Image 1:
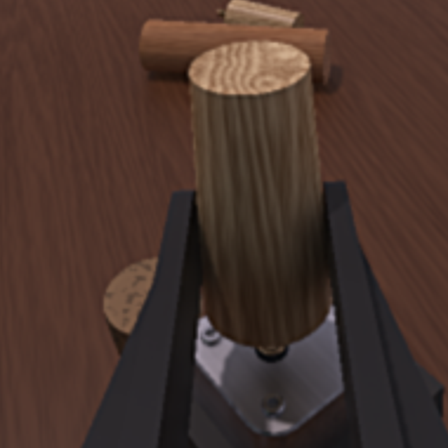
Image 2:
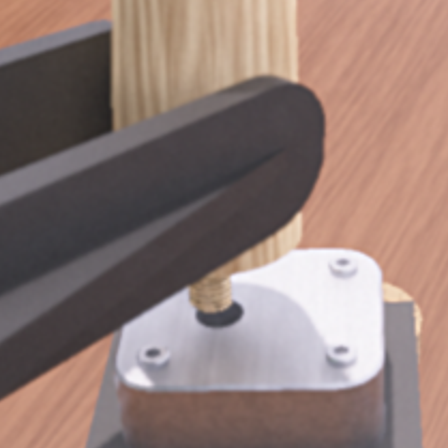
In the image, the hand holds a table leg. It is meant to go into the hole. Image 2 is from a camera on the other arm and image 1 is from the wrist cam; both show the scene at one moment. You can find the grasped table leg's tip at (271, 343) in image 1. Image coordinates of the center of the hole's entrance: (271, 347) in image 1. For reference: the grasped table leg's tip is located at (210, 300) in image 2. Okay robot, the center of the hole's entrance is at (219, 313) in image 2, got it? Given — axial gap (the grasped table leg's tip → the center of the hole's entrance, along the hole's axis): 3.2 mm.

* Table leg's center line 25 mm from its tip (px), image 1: (263, 235)
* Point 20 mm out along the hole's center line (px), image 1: (265, 272)
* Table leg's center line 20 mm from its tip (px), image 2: (207, 166)
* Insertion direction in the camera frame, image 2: [0.02, 0.84, 0.55]
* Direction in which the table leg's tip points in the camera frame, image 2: [-0.04, 0.88, 0.47]
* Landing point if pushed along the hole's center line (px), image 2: (212, 319)
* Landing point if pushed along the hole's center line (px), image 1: (272, 355)

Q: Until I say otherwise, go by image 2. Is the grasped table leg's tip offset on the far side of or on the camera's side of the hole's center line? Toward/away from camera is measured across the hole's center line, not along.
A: Camera's side

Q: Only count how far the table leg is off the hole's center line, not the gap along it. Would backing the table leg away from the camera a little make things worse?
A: No

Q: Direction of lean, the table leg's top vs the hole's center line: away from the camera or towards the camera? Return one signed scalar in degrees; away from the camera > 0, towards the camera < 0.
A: 4

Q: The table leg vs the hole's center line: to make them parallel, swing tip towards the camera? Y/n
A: No

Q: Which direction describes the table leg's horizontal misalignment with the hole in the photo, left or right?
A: Left

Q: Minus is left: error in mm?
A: -1.1 mm
